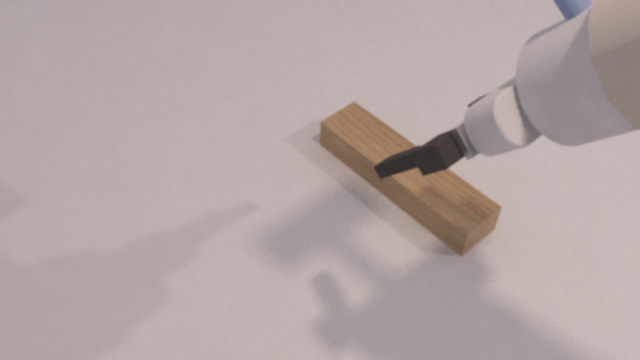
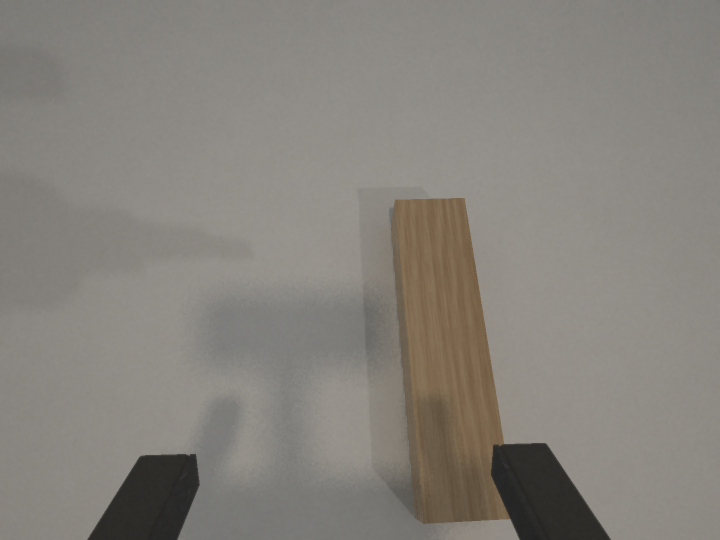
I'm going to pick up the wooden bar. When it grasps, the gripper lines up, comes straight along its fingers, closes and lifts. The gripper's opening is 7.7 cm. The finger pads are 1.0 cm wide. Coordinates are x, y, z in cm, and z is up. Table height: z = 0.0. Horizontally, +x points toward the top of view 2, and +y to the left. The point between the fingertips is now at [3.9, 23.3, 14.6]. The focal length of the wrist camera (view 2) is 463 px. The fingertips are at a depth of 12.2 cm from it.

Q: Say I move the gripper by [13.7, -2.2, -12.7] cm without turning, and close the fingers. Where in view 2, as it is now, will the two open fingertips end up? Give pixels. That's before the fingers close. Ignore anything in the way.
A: [323, 235] and [444, 233]

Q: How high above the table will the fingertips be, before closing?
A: 1.9 cm

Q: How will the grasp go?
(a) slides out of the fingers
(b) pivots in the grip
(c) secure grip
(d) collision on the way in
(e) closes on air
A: d
